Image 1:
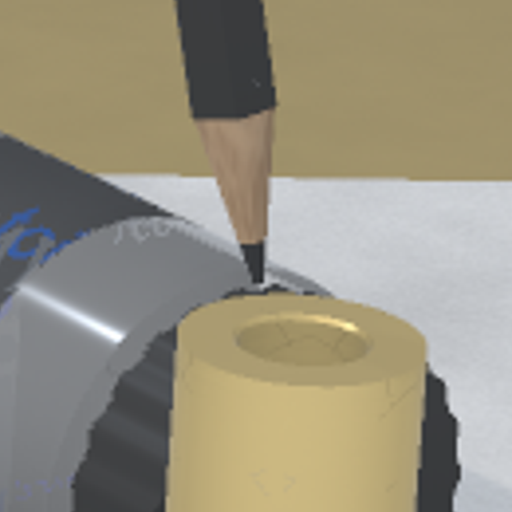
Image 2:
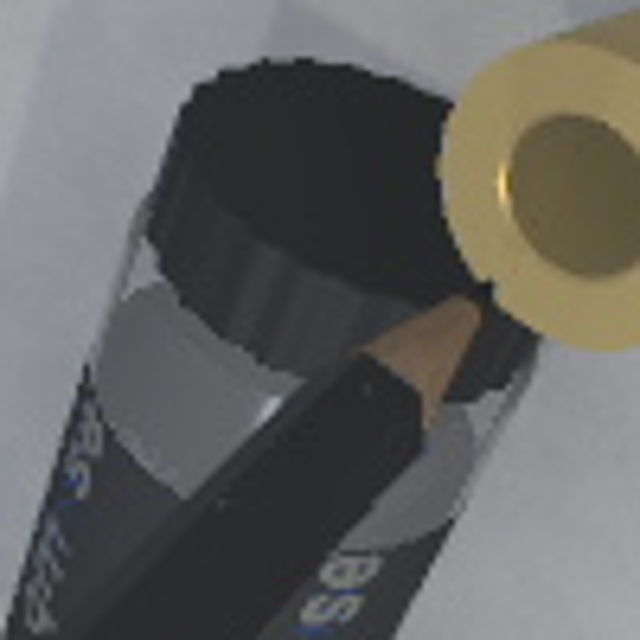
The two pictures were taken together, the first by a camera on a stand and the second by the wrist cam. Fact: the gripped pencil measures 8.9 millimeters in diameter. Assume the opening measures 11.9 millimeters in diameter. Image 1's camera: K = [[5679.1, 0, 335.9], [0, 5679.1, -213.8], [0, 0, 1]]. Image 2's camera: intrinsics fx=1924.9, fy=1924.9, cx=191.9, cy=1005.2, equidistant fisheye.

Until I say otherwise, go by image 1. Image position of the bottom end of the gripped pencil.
x=258, y=282

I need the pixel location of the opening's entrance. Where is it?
x=302, y=339

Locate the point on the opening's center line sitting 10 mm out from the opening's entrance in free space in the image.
x=310, y=234

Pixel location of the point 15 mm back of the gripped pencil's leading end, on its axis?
x=236, y=127

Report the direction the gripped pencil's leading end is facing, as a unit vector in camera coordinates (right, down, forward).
[0.13, 0.95, 0.27]

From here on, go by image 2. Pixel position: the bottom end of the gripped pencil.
x=490, y=284

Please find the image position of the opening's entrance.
x=576, y=198

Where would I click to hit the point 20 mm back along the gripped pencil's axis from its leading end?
x=348, y=431

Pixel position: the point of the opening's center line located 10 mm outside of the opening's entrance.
x=500, y=236

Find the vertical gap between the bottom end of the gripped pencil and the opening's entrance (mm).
2.1

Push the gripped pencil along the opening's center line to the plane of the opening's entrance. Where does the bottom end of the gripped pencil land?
x=506, y=276

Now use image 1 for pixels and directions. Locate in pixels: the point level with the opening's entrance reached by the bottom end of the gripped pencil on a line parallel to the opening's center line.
x=256, y=304

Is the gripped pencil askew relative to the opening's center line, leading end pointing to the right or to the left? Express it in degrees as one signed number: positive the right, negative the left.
11

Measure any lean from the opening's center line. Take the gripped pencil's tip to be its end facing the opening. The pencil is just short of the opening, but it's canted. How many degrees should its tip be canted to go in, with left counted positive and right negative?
+11°

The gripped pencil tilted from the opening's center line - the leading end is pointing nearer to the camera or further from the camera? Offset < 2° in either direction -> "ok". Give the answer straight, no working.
ok

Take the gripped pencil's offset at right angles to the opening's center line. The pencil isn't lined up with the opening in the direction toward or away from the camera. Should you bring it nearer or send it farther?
Nearer

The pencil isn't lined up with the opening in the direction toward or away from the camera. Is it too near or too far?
Too far
